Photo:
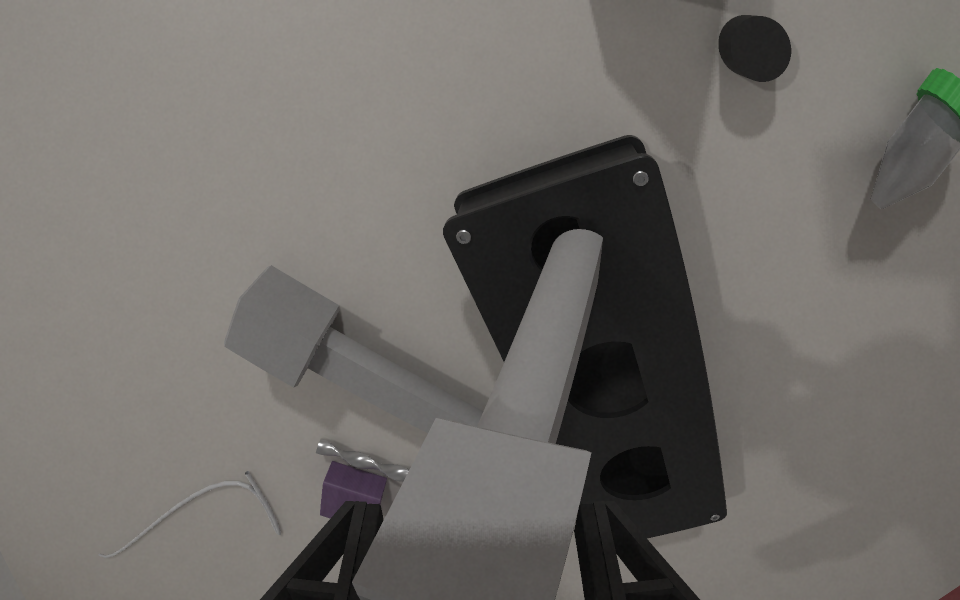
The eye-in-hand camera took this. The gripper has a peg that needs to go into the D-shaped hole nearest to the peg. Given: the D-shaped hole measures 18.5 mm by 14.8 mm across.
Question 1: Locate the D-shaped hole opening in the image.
[565, 250]
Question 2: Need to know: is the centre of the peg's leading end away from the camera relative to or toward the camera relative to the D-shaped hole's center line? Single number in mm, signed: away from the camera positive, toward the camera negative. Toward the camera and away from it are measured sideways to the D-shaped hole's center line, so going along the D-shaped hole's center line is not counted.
1.1
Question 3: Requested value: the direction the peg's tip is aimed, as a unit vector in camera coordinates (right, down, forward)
[0.31, -0.57, 0.76]
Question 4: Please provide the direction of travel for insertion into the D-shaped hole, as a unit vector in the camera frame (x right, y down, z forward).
[0.11, -0.51, 0.85]
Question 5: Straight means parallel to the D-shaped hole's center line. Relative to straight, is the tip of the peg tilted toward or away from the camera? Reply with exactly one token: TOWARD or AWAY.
TOWARD
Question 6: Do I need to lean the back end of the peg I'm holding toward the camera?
Yes.
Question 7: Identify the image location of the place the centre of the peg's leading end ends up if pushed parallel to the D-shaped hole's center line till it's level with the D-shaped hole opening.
[581, 252]
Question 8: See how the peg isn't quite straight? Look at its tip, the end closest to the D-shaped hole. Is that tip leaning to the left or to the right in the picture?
Right
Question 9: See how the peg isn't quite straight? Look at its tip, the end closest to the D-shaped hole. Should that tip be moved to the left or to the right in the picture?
Left
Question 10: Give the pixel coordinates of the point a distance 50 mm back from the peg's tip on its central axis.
[540, 392]
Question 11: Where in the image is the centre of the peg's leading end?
[582, 257]
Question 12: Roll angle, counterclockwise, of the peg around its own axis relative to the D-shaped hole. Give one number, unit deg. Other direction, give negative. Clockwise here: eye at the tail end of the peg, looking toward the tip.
-22.6
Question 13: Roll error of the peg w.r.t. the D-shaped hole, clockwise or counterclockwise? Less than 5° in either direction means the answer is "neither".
Clockwise
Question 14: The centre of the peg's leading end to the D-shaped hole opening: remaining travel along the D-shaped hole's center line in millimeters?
3.3 mm
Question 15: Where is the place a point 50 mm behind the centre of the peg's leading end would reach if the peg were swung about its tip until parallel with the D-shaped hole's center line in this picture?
[597, 379]
